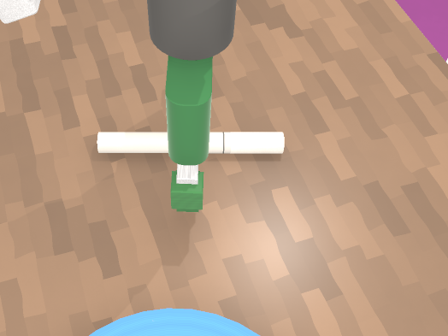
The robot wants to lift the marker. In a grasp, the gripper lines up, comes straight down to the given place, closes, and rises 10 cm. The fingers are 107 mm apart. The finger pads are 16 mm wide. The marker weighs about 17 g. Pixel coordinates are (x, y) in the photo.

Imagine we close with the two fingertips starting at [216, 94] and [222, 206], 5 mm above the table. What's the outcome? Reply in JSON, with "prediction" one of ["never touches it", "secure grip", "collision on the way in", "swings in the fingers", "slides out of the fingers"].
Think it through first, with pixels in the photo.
Way in: clear.
The fingers overlap it by 11 mm from their tips.
Width at the pads: 15 mm
Once gripped, the pads press on it head-on.
Weight: about 17 g
Center of mass: [191, 142], 21 mm horizontally from the middle of where it's gripped
The pads can hold that.
Answer: {"prediction": "secure grip"}
